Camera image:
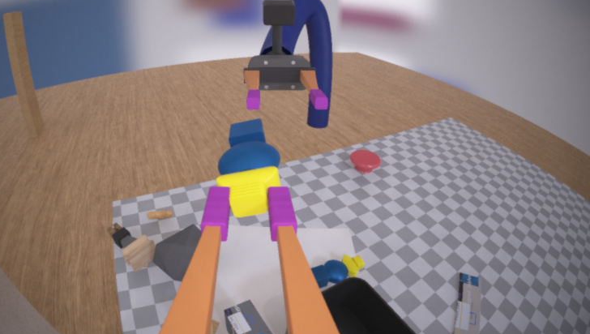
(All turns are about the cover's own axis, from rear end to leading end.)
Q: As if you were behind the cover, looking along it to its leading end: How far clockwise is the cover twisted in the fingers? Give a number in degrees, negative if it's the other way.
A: -12
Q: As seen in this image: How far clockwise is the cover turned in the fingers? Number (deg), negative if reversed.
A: -12
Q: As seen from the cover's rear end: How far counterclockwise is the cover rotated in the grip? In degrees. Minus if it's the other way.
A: 12
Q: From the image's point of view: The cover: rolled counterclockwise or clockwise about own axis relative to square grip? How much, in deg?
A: 12° counterclockwise
